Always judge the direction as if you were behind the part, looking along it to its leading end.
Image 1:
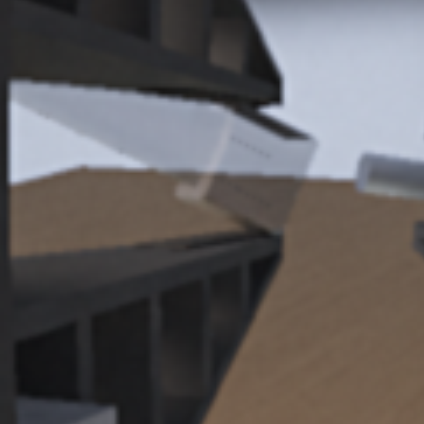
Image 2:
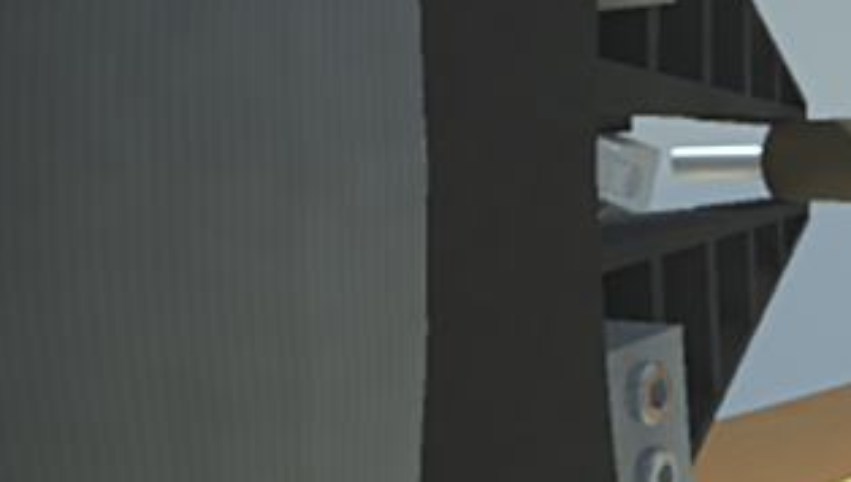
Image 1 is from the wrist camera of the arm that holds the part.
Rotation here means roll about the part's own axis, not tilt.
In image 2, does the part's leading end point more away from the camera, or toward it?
Toward
